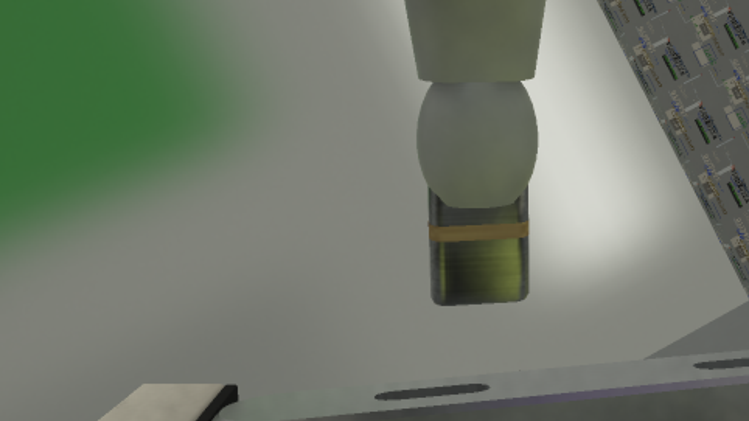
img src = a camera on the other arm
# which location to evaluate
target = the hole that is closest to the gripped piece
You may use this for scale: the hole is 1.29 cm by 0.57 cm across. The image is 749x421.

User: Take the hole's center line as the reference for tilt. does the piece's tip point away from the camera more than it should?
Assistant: yes

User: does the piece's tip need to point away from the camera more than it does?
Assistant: no

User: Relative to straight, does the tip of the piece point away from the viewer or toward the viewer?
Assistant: away

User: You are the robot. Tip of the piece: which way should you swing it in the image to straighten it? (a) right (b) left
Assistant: a

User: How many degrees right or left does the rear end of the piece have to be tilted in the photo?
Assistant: 2° left.

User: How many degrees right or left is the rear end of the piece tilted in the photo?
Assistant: 2° right.

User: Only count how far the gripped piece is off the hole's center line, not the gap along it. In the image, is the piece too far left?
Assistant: No

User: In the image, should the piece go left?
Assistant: Yes

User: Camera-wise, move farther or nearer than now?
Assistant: Nearer

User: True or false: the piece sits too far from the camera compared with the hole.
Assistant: True

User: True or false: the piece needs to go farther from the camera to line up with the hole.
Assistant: False
